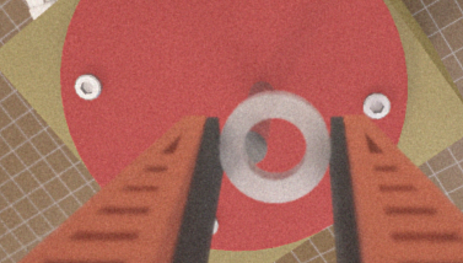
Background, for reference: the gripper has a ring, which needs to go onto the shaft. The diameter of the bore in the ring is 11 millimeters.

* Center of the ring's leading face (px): [275, 143]
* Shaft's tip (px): [249, 147]
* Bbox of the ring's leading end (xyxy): [222, 90, 329, 194]
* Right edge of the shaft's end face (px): [267, 150]
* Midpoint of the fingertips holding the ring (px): [275, 143]
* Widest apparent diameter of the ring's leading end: 107 px
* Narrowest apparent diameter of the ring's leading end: 103 px
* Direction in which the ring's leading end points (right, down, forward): [0.04, -0.13, 0.99]
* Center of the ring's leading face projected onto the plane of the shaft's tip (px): [276, 138]
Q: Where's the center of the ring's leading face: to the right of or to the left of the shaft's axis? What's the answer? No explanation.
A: Right
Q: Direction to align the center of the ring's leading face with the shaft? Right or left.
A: Left
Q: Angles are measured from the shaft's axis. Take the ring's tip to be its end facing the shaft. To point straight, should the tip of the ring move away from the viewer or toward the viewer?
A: toward
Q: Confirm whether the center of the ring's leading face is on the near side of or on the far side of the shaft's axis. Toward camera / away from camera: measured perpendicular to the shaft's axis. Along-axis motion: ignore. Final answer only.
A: Near side
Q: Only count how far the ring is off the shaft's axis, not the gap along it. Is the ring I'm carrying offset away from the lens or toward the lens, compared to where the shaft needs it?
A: It's offset toward the lens.
